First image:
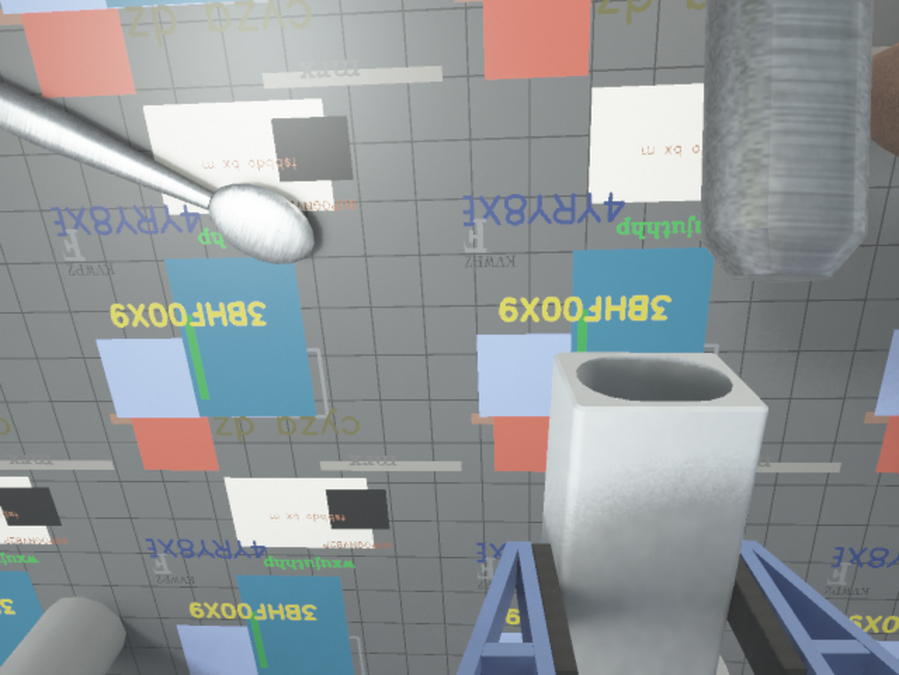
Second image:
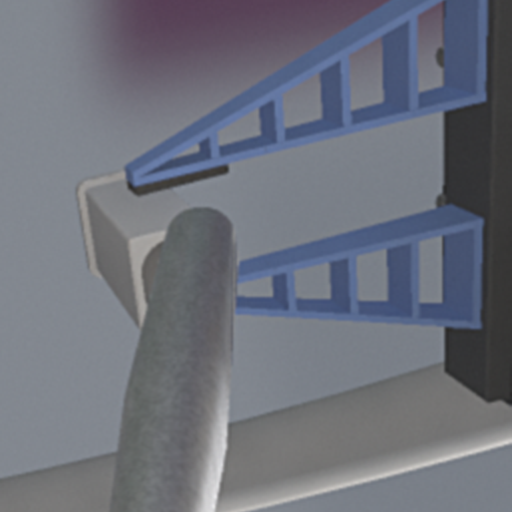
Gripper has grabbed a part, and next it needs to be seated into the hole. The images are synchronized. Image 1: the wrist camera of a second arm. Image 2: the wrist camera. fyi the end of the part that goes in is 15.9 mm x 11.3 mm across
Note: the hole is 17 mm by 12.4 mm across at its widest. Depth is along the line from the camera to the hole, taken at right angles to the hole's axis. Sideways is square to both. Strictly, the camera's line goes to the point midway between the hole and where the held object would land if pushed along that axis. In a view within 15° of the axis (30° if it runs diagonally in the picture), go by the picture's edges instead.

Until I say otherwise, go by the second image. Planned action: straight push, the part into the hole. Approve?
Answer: Not yet. Tilt the part's back end 21° right and 4° up in the image, pivoting on its leading end. Shift the part 11 mm down in the image. Then slide it straight in.
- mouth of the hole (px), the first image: [652, 377]
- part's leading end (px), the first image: [779, 278]
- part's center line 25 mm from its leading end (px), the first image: [786, 33]
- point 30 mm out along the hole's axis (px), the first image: [689, 87]
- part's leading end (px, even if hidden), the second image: [203, 243]
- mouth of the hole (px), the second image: [175, 279]
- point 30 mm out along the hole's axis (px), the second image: [233, 344]
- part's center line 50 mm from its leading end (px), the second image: [181, 381]
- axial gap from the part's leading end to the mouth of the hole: 12 mm
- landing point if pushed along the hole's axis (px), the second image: [181, 222]
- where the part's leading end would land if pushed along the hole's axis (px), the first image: [759, 385]
